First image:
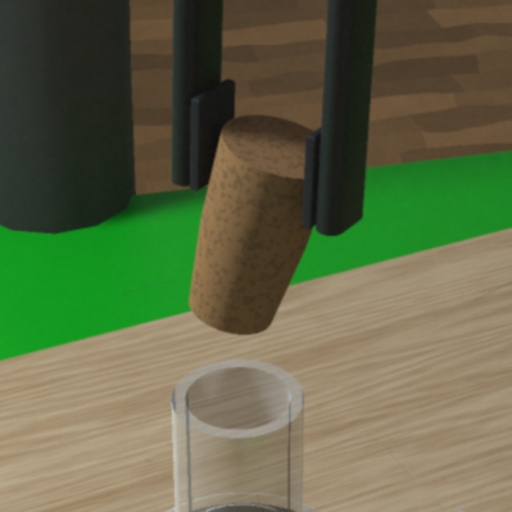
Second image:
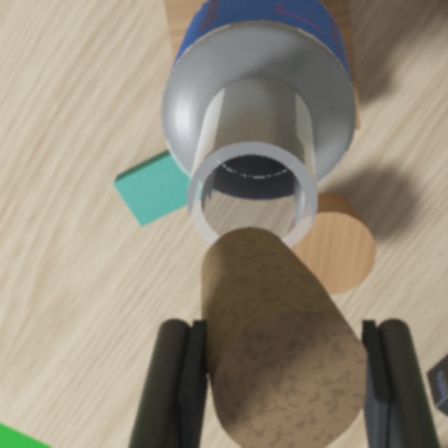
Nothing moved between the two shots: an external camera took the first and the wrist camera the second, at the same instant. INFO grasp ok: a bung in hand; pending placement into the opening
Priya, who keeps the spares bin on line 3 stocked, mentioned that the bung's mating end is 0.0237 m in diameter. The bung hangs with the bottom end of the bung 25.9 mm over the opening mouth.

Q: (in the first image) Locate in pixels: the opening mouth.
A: (238, 397)
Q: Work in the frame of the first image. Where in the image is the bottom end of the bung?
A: (230, 309)
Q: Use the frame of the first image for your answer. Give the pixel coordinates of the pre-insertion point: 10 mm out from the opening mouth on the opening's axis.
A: (237, 362)
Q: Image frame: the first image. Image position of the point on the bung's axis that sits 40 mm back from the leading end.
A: (275, 158)
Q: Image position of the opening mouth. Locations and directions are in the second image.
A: (252, 201)
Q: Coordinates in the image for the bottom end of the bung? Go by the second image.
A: (247, 270)
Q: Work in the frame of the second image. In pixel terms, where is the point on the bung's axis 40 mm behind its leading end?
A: (288, 375)
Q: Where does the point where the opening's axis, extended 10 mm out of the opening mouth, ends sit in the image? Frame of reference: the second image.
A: (250, 222)
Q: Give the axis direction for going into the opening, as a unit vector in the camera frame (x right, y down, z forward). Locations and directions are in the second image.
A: [0.00, -0.33, 0.94]
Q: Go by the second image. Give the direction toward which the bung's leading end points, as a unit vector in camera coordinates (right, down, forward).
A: [-0.21, -0.19, 0.96]
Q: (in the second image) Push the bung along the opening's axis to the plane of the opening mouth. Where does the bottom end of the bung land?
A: (251, 210)
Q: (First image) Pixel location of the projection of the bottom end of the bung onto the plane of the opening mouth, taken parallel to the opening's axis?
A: (232, 402)
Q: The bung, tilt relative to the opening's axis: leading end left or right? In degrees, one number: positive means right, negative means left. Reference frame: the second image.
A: -11
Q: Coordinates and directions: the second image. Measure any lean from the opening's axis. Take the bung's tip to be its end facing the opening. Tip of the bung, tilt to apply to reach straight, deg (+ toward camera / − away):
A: 9°
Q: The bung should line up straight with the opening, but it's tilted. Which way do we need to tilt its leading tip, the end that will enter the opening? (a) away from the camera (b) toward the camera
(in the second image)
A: b
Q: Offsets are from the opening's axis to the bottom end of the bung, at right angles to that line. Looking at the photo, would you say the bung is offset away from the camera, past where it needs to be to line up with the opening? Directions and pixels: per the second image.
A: Yes
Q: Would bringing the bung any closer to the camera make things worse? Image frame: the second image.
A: No
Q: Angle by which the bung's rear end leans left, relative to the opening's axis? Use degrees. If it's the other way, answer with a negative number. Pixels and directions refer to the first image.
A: -14
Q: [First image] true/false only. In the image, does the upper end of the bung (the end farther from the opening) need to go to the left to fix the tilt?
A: true
